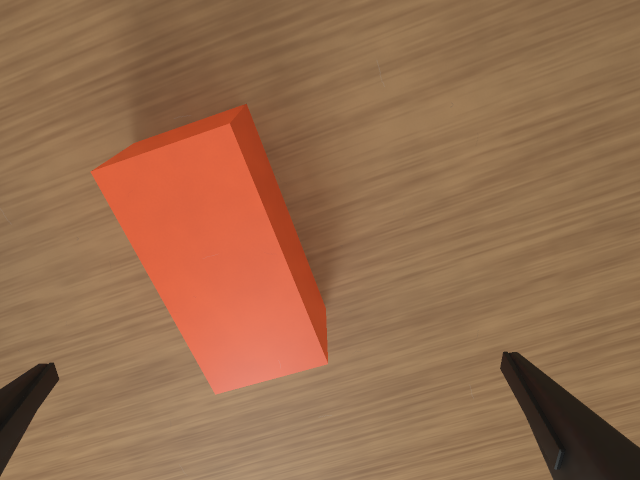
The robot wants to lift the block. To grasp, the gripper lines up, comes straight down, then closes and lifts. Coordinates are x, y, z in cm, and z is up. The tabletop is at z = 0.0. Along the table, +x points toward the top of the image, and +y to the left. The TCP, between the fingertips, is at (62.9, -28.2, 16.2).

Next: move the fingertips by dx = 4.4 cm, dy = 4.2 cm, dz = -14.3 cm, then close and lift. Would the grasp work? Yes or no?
No

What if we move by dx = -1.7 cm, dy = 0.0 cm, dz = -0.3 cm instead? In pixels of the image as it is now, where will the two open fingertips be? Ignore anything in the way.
(79, 416) and (485, 406)
